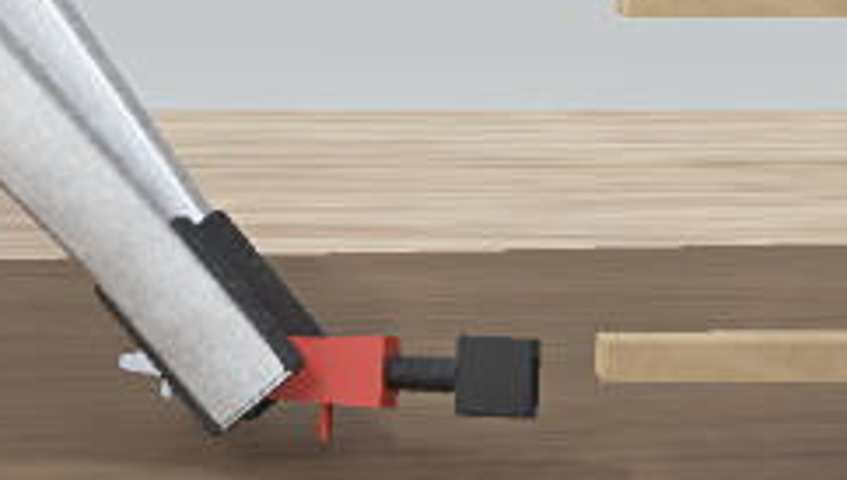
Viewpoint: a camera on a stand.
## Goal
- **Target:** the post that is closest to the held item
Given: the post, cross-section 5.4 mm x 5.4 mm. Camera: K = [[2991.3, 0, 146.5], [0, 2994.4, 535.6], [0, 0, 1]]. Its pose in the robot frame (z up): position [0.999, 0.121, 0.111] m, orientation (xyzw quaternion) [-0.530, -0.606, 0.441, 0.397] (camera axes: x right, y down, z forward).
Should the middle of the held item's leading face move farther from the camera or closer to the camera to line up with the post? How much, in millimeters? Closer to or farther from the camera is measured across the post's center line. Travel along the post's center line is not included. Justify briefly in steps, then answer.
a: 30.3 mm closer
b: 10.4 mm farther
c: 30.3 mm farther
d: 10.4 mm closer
Leading end at [535, 378], post at [598, 357]
Gap along the axis ≈ 6.2 mm
Pushed straight on, it lands at [581, 378]
Its miss has a component of 17.4 px farther from the camera
Scale that way ≈ 1.68 px/mm
Offset = 17.4 / 1.68 = 10.4 mm
Final answer: d
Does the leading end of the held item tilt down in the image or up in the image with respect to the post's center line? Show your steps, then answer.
Leading end at [535, 378]
50 mm back along its center line: [169, 363]
If it were straight, that would be at [159, 380]
The difference has a component of 17.3 px up in the image
At about 7.47 px/mm, that's 17.3 / 7.47 = 2.3 mm
Its tail end leans asin(2.3 / 50) = 3° that way, so its leading end points down in the image
Final answer: down
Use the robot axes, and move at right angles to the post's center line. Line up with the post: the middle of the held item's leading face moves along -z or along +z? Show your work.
Move down in the image ≈ -2.7 mm, along [0.24, 0.05, -0.97]
Move farther from the camera ≈ -10.4 mm, along [-0.95, -0.19, -0.24]
z: -2.7 × -0.97 + -10.4 × -0.24 = 5.1 mm
Final answer: +z
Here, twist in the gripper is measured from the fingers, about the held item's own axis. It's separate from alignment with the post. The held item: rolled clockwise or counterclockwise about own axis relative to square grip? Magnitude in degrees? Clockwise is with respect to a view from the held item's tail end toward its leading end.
5 degrees counterclockwise
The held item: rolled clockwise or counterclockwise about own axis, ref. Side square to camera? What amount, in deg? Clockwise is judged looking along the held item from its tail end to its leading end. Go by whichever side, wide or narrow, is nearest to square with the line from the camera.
0 degrees
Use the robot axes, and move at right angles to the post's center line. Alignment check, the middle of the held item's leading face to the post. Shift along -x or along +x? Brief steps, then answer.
Move down in the image ≈ -2.7 mm, along [0.24, 0.05, -0.97]
Move farther from the camera ≈ -10.4 mm, along [-0.95, -0.19, -0.24]
x: -2.7 × 0.24 + -10.4 × -0.95 = 9.2 mm
Final answer: +x
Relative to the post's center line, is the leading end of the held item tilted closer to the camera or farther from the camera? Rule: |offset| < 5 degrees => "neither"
closer
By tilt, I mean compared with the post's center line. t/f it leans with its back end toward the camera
false
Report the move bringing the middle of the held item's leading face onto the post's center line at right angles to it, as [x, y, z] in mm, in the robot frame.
[9.2, 1.8, 5.1]
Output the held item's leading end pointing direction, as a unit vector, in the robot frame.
[0.12, 0.99, 0.03]
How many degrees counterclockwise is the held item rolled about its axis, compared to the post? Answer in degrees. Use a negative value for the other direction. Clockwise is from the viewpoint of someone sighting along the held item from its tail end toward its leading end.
14
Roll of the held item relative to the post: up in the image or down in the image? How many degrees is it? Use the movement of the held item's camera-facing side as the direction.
14 degrees up
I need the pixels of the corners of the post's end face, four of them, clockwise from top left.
[596, 336], [603, 344], [601, 378], [594, 370]
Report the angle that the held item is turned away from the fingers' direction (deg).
48
